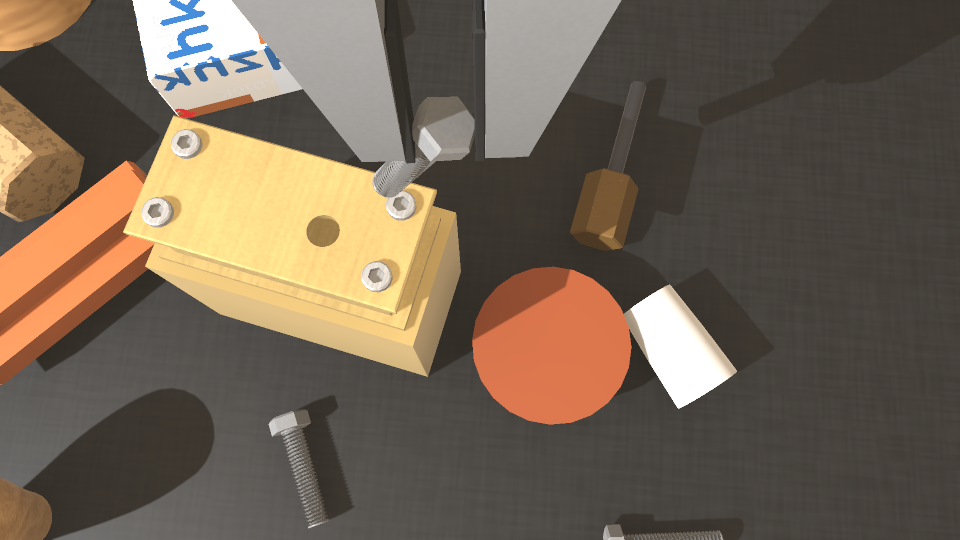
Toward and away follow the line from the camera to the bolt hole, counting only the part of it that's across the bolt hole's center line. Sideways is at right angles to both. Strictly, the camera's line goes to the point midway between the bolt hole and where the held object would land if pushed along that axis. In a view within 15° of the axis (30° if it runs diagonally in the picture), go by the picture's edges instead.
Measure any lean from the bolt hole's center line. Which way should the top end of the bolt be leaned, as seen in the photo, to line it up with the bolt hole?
Left

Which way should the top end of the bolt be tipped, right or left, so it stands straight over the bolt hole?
It should be tipped left.

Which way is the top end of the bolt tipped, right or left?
It's tipped right.

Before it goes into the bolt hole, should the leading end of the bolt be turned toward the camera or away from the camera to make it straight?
toward

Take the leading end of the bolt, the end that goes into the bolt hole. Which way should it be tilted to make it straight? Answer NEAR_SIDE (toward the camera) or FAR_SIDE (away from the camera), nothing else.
NEAR_SIDE

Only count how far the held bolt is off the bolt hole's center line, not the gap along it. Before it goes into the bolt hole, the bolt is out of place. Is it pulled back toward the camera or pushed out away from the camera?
Pushed out

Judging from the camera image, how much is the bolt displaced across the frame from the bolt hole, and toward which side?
14.8 mm toward the right
